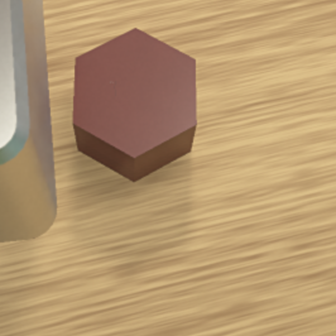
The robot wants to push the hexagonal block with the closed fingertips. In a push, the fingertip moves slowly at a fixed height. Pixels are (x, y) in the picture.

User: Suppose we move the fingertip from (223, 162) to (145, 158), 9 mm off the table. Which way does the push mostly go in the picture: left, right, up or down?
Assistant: left

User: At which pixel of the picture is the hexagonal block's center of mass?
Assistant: (134, 106)

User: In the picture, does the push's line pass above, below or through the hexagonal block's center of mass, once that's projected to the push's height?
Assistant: Below it

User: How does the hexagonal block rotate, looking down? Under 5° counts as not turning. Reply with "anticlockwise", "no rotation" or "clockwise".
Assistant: clockwise
